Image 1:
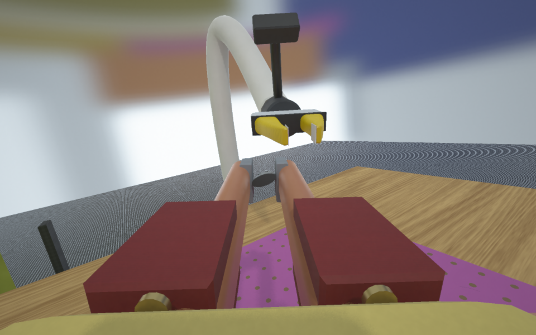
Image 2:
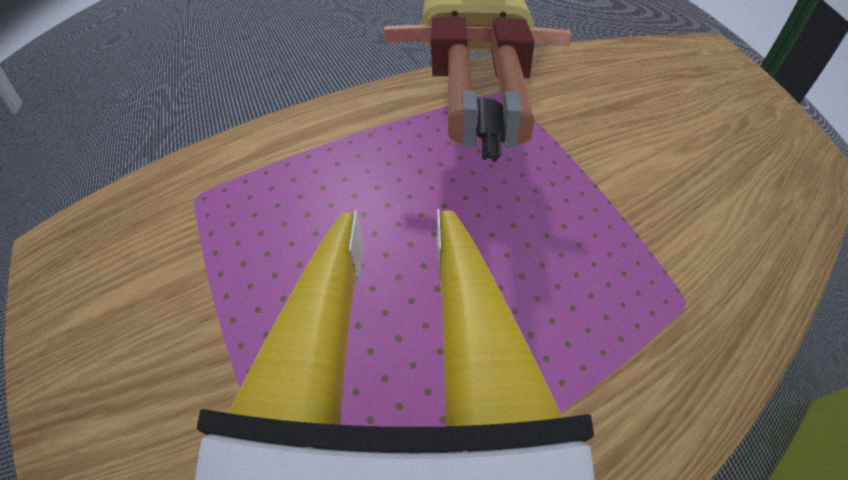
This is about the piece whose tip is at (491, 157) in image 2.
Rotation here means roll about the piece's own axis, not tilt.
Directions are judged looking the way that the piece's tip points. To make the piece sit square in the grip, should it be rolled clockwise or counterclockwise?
clockwise
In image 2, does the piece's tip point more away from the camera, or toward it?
toward
